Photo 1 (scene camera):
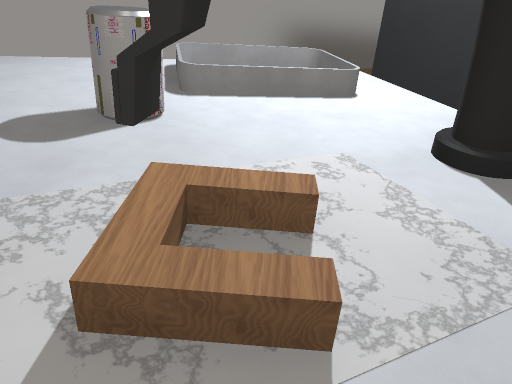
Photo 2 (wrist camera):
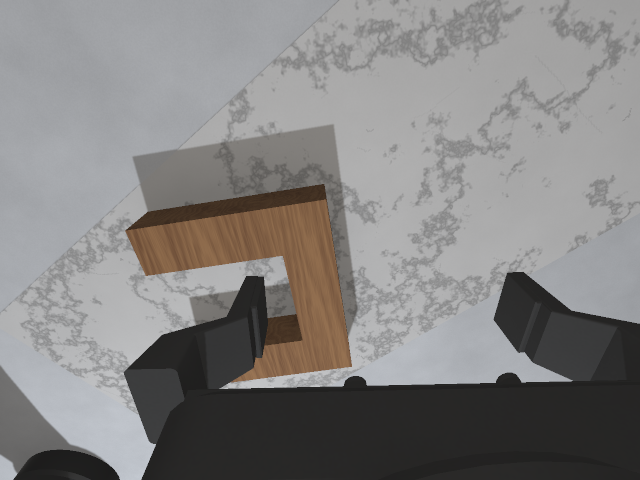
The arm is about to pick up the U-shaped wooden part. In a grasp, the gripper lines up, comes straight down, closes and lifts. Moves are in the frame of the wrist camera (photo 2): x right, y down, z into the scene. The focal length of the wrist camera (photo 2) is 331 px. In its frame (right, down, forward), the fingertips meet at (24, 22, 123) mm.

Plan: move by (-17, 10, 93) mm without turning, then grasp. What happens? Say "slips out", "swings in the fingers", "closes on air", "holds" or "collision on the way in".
holds

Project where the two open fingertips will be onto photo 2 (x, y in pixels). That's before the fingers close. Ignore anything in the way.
(264, 289) and (397, 287)

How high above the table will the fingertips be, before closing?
18 mm

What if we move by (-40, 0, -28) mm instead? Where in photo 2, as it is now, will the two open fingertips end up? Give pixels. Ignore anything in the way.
(108, 318) and (412, 313)

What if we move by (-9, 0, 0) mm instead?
(242, 300) and (475, 296)

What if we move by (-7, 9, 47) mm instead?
(268, 301) and (437, 298)

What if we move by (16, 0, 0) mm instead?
(309, 300) and (541, 296)

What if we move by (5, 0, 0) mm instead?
(280, 300) and (512, 296)

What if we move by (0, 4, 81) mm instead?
(287, 283) and (428, 281)

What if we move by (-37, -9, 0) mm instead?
(165, 276) and (399, 273)
